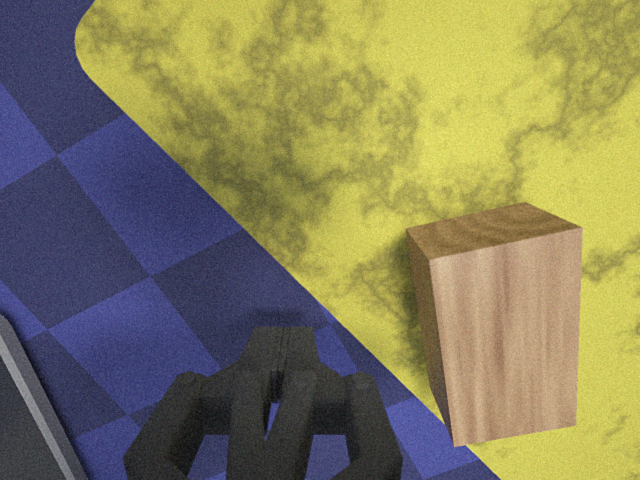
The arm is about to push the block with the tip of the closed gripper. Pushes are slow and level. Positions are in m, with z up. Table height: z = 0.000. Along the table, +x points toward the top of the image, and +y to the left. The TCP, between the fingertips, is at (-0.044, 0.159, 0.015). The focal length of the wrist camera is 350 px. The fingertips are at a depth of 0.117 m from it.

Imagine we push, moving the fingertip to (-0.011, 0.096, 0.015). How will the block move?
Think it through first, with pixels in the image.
The push goes from (284, 342) to (490, 248).
In the image, it goes mostly right.
The center of mass is at (489, 325). Projected to the push's height, it's at (492, 328).
The push's line passes above the center of mass.
Pushing right, above the center of mass, turns it clockwise.
Answer: It slides, and turns clockwise by about 40° (seen from above).
